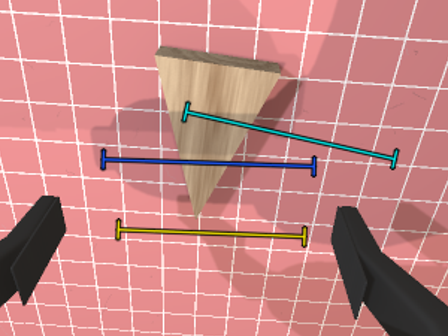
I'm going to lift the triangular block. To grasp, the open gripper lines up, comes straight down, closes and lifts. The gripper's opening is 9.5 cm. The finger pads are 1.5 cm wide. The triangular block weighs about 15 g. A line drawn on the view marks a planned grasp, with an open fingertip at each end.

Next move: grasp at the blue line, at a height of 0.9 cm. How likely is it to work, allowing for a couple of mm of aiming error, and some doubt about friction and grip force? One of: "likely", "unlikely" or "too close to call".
likely
